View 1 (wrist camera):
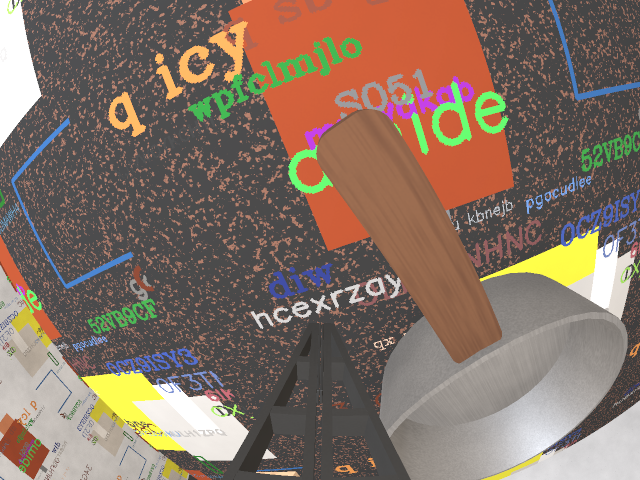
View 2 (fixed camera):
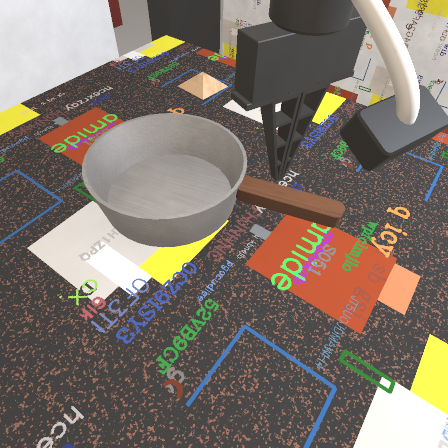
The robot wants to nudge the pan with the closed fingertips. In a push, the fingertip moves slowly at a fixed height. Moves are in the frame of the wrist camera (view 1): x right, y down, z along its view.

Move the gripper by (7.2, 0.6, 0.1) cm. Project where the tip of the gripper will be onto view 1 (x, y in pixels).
(459, 334)

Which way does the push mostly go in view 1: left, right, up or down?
right

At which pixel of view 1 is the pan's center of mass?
(493, 380)

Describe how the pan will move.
It slides, and turns clockwise by about 15° (seen from above).
